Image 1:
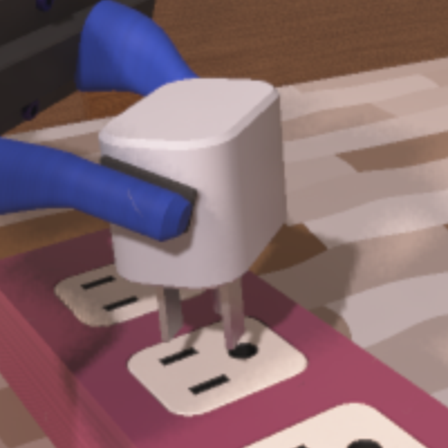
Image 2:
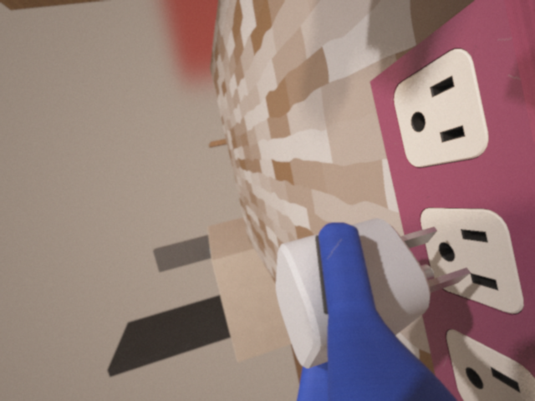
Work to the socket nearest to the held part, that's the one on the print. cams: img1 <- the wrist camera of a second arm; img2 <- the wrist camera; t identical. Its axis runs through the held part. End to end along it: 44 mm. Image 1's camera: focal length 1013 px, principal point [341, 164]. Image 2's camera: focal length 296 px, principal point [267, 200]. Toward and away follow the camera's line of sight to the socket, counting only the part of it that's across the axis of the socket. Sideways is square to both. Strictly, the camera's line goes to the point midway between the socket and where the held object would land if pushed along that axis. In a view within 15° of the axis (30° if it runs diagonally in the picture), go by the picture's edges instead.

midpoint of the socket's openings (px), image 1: [217, 361]
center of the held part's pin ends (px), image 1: [214, 324]
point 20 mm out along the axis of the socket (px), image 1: [208, 269]
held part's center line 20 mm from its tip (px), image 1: [205, 230]
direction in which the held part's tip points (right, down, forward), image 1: [0.04, 0.93, 0.36]
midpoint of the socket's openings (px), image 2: [462, 255]
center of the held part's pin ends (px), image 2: [438, 262]
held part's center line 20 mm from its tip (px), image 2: [375, 283]
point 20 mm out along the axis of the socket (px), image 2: [401, 274]
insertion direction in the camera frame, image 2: [0.95, -0.23, 0.19]
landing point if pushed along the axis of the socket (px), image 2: [462, 254]
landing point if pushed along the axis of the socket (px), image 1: [217, 361]

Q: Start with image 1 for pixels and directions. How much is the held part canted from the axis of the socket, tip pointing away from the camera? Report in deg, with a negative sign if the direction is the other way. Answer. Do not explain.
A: 0

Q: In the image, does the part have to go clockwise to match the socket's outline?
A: Yes.

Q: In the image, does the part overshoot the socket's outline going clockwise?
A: No.
